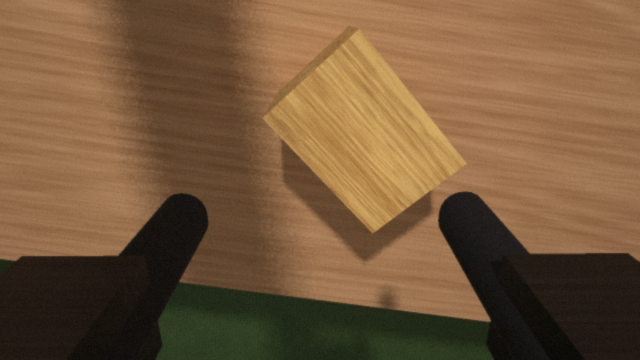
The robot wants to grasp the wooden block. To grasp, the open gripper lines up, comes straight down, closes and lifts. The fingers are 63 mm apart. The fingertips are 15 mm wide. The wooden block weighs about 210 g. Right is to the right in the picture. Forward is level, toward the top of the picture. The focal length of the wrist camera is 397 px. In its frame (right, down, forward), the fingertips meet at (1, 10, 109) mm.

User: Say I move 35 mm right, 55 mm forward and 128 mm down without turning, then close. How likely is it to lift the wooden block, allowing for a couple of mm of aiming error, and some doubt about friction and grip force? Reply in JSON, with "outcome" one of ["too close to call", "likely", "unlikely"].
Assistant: {"outcome": "unlikely"}
